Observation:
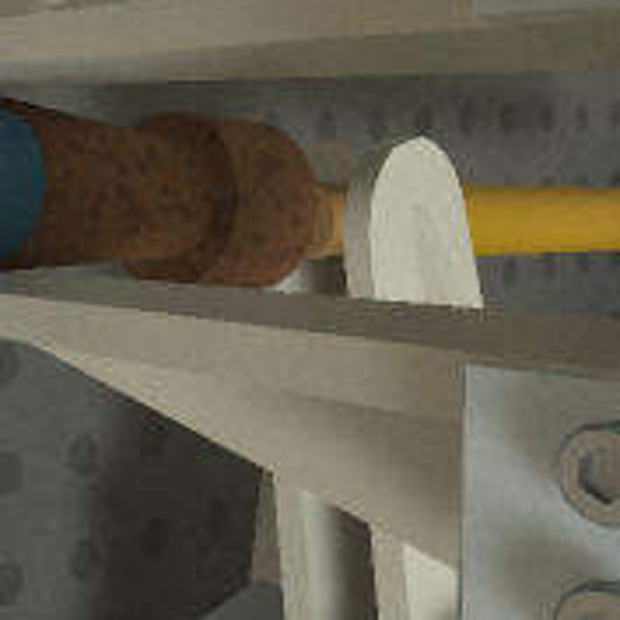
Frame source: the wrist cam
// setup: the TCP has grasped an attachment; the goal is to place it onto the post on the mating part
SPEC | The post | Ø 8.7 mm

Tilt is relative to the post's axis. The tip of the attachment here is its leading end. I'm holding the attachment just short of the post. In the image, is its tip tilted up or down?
Down

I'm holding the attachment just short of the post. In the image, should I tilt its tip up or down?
Up

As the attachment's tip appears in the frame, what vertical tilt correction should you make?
Tip tilted up

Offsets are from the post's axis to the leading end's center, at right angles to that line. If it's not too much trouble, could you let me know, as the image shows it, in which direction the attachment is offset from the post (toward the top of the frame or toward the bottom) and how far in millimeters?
Toward the top of the frame, 1 mm

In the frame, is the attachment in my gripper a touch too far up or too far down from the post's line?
up

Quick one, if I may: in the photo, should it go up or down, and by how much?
Down, 1 mm

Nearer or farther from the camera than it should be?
nearer

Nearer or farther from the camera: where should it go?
farther

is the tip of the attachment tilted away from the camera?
no
